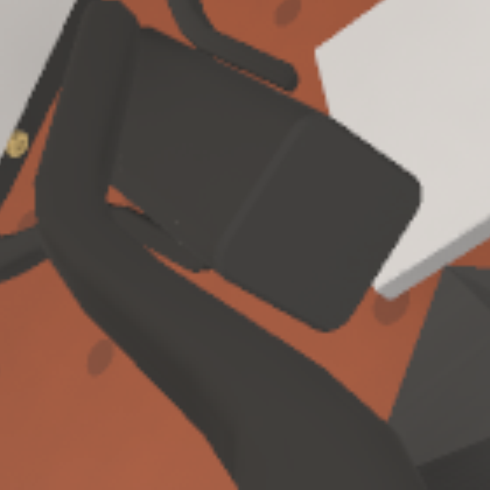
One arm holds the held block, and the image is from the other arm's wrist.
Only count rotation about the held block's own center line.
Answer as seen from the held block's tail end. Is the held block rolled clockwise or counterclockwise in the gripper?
counterclockwise
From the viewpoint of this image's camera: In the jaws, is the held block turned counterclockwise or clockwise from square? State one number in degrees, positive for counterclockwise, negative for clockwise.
-9.1
